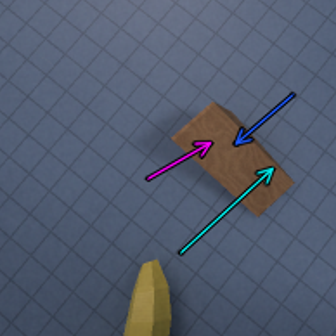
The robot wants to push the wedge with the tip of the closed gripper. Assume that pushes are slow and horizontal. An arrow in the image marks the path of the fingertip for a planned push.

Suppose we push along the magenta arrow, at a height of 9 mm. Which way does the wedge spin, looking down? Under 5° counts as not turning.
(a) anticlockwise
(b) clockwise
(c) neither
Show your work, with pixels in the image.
The push goes from [148, 178] to [210, 143].
In the image, it goes mostly right.
The center of mass is at [229, 151].
The push's line passes above the center of mass.
Pushing right, above the center of mass, turns it clockwise.
Answer: b
